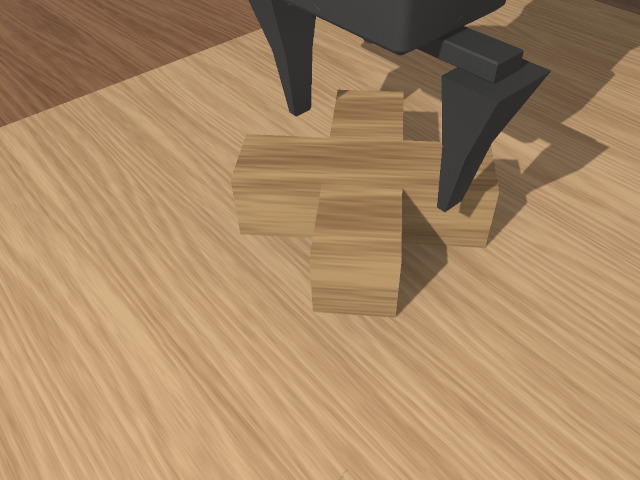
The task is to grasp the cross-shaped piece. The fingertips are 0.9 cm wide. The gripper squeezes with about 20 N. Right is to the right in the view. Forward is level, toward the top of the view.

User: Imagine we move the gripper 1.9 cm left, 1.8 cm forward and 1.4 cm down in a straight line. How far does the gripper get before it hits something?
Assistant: About 1.6 cm
